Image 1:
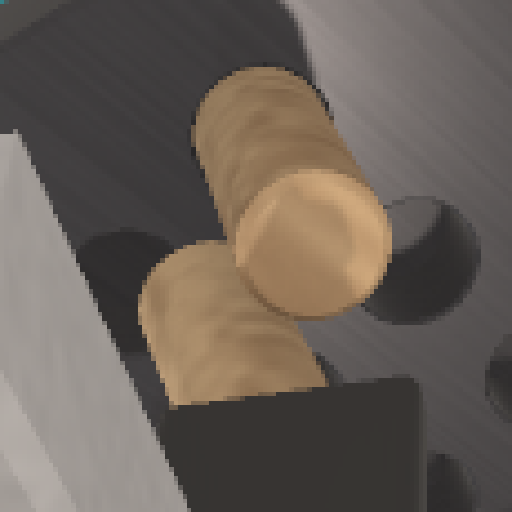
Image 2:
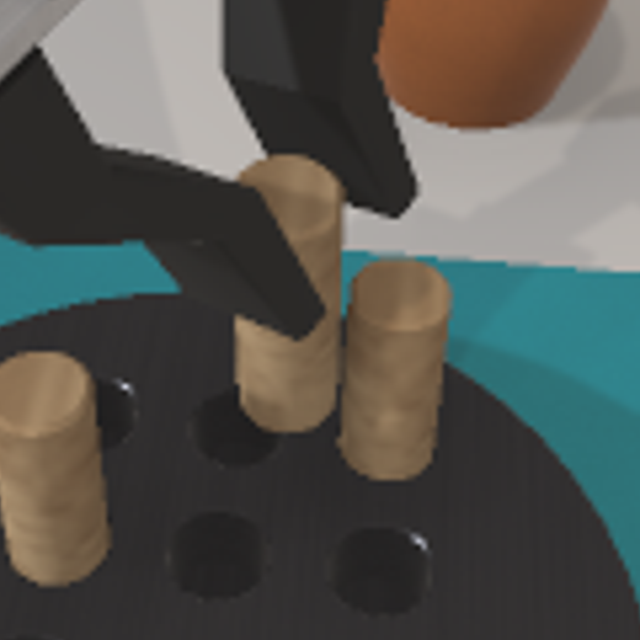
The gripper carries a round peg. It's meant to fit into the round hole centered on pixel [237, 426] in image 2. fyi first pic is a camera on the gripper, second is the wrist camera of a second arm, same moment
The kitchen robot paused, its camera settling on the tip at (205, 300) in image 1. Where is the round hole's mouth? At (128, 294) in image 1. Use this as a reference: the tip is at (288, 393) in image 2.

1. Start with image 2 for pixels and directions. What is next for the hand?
Swing the round peg's rear end 8° away from the camera, pivoting on its tip. Shift the round peg 0.65 cm left and 0.31 cm away from the camera. Then slide it straight in.
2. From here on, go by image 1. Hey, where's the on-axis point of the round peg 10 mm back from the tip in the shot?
(231, 357)
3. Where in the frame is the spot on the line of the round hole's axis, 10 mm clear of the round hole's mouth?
(136, 339)
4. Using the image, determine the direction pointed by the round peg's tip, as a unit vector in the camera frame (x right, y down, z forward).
[-0.31, -0.59, 0.74]
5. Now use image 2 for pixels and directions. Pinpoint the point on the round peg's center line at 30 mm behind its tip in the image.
(287, 246)
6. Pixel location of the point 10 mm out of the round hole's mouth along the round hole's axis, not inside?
(236, 375)
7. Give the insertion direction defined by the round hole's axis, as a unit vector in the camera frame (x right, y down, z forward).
[-0.01, 0.76, 0.65]
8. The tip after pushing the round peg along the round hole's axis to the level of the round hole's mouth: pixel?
(286, 445)
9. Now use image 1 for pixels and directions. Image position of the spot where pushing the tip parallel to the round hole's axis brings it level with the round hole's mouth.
(193, 256)
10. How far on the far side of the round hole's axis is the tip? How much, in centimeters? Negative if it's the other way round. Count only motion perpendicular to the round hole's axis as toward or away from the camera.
-0.24
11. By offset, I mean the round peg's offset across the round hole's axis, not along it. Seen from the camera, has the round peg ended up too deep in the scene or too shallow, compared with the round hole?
Too shallow
